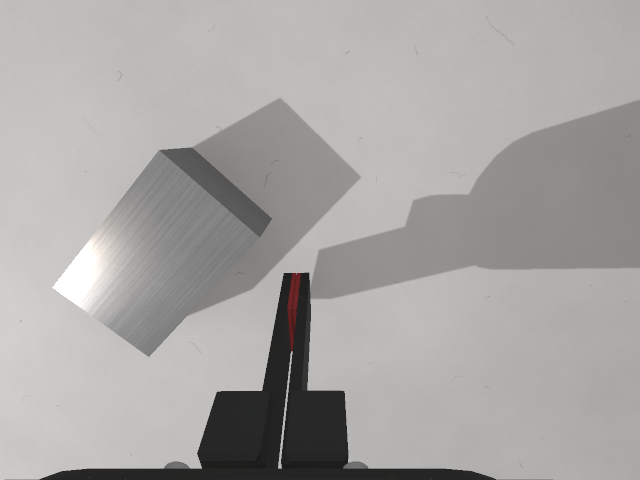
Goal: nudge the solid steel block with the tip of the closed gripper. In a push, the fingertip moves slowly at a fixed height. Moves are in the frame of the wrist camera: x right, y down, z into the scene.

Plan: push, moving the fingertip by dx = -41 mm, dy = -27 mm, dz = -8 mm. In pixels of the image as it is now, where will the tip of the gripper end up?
(192, 226)

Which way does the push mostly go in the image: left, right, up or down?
left

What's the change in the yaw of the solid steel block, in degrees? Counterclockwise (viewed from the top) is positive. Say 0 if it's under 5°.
35

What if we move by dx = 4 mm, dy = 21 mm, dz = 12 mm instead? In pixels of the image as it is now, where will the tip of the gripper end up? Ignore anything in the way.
(308, 336)

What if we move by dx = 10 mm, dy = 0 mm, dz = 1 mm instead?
(322, 293)
